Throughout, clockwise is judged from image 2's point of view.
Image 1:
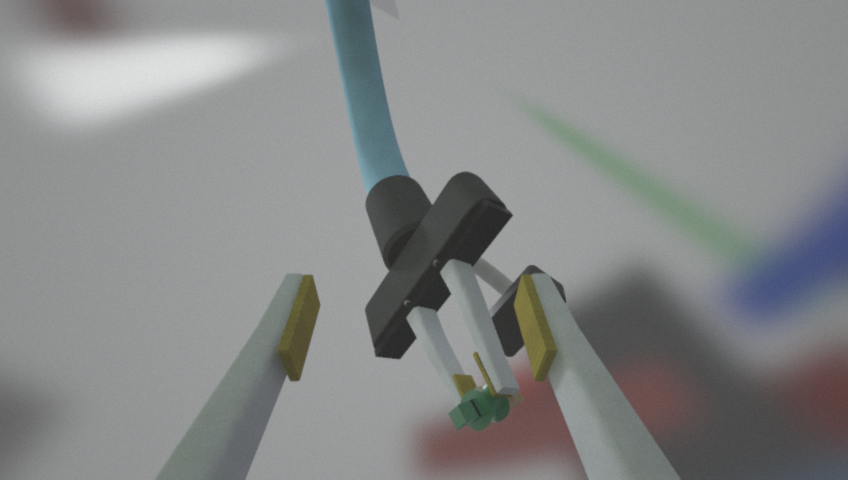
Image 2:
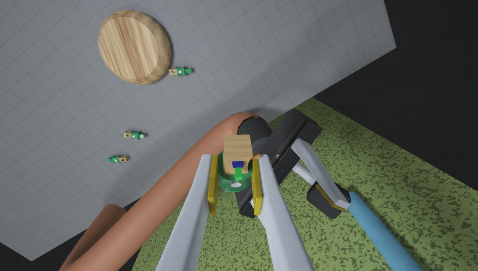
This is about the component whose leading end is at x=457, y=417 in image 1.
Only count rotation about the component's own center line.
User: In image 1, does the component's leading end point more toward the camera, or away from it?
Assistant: Toward

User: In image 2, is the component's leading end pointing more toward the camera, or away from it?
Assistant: Away
